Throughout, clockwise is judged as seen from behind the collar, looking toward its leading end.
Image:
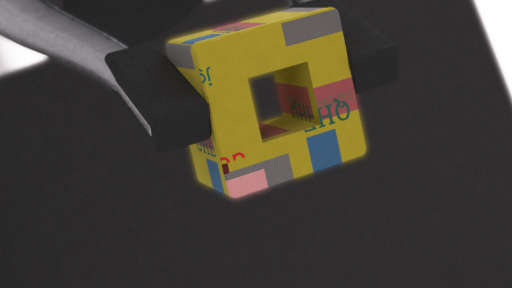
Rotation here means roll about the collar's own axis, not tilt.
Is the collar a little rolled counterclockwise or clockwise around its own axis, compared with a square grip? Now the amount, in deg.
0°

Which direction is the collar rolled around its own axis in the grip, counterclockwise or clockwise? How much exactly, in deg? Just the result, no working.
0°
